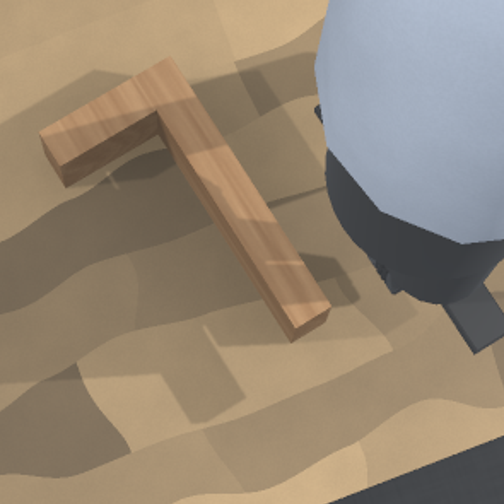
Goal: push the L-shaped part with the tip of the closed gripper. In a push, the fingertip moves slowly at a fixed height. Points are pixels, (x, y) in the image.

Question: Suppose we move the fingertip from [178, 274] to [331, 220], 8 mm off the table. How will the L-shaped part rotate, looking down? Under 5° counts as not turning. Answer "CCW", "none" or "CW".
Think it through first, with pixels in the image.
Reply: In the image, it goes mostly right.
The center of mass is at [195, 182]. Projected to the push's height, it's at [195, 187].
The push's line passes below the center of mass.
Pushing right, below the center of mass, turns it counterclockwise.
Answer: CCW
